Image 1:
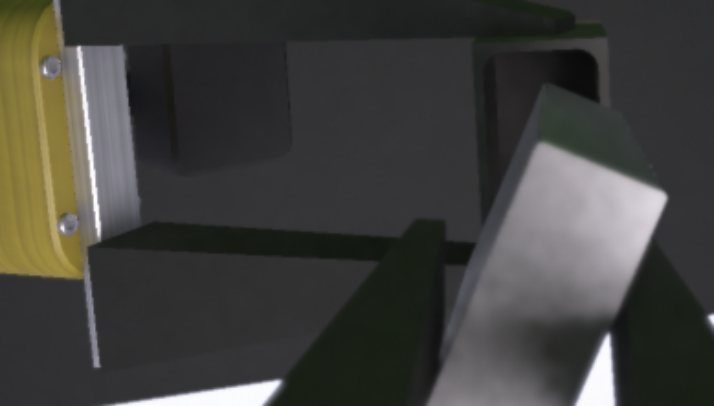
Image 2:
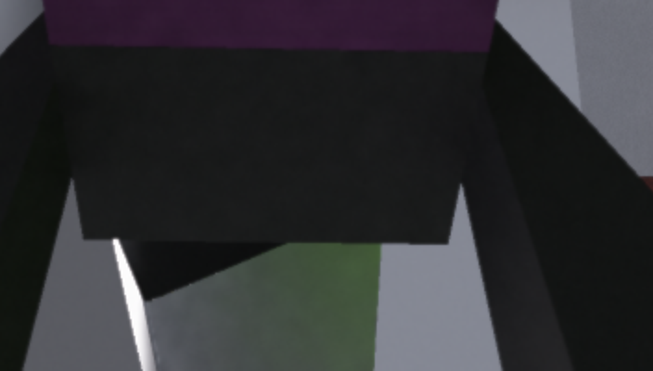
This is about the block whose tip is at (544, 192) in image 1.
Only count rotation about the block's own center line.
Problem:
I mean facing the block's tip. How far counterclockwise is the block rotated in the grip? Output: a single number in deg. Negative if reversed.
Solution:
21
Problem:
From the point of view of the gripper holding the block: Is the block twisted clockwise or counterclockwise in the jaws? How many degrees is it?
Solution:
21° clockwise
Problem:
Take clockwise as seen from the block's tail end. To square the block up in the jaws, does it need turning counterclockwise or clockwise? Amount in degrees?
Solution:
21° counterclockwise
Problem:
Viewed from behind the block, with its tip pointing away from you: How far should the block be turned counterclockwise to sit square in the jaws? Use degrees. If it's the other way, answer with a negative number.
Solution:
21
